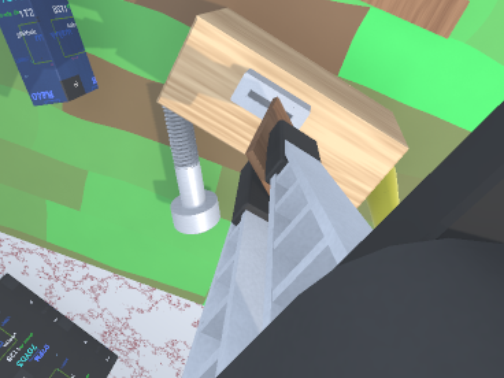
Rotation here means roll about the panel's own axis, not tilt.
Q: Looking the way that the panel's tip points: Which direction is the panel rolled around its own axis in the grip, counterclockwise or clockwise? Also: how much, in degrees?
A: 28 degrees clockwise
